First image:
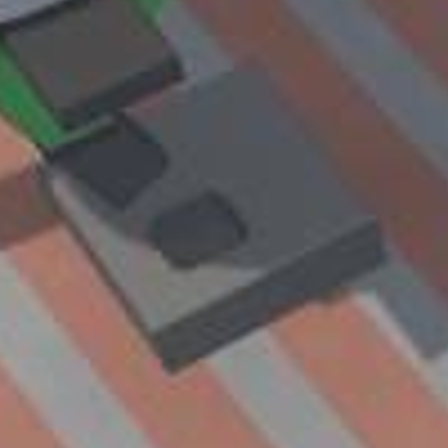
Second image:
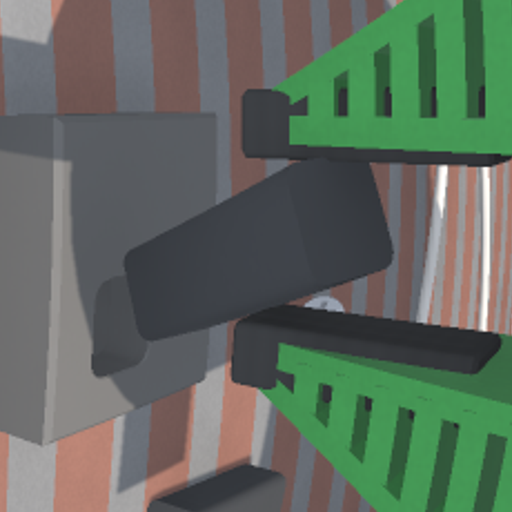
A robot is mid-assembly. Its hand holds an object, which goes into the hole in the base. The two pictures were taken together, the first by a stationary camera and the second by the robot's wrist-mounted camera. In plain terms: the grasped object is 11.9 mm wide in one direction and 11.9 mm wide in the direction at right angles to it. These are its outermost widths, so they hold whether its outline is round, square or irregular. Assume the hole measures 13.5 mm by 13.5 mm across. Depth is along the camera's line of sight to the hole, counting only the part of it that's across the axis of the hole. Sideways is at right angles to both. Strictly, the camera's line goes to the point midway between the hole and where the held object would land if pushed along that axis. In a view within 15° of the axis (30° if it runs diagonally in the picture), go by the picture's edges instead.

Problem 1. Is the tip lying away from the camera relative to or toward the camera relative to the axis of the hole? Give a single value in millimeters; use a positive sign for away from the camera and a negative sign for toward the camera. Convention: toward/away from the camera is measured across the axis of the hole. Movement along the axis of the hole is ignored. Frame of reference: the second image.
-6
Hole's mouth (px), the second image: [124, 324]
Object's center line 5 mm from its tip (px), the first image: [114, 155]
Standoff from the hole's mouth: 10 mm
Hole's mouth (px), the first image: [197, 229]
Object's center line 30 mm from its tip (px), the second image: [317, 227]
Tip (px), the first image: [137, 174]
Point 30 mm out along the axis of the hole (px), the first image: [154, 109]
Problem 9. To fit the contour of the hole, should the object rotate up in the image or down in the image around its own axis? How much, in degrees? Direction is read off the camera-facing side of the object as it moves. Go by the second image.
0 degrees
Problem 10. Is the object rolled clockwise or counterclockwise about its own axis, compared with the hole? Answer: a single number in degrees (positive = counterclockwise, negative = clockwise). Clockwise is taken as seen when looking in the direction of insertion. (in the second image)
0
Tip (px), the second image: [169, 289]
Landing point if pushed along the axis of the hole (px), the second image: [106, 278]
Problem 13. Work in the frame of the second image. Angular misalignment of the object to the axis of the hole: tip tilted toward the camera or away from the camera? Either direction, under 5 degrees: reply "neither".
Away
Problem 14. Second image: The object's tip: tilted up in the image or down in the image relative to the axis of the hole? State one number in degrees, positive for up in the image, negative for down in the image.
-15
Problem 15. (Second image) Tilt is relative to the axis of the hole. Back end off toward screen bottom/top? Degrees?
Toward screen top, 15°
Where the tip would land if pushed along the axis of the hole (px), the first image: [151, 214]
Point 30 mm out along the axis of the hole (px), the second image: [318, 362]
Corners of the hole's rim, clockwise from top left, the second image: [96, 283], [154, 269], [148, 361], [91, 382]
